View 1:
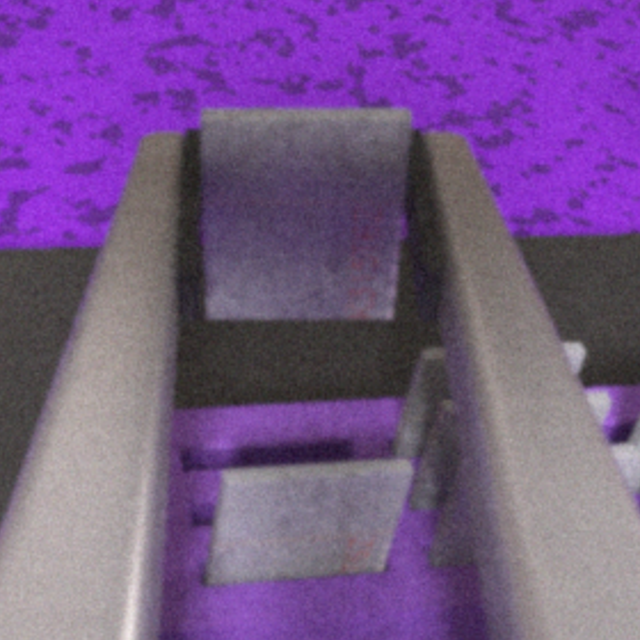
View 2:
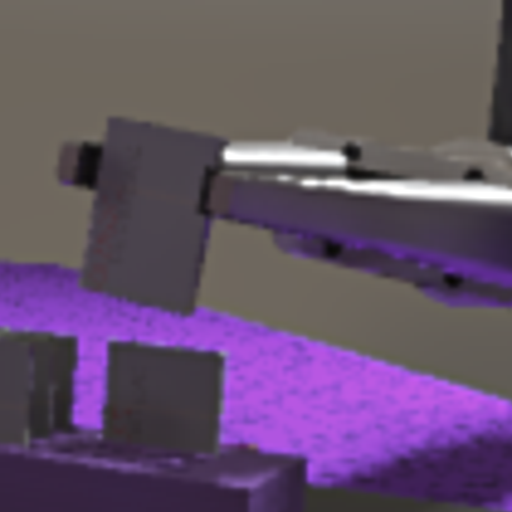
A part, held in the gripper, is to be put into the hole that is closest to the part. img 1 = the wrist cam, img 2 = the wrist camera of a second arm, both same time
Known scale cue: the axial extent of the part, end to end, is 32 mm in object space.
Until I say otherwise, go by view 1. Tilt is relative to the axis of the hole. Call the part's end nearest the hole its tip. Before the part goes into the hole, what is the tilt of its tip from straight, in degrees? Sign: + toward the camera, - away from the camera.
-2°

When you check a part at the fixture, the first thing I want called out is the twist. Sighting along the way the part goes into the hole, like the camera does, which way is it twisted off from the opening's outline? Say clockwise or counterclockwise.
clockwise

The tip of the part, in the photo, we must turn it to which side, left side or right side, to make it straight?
left

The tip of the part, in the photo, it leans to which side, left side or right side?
right

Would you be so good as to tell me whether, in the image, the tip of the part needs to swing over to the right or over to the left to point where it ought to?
It needs to swing 7° over to the left.
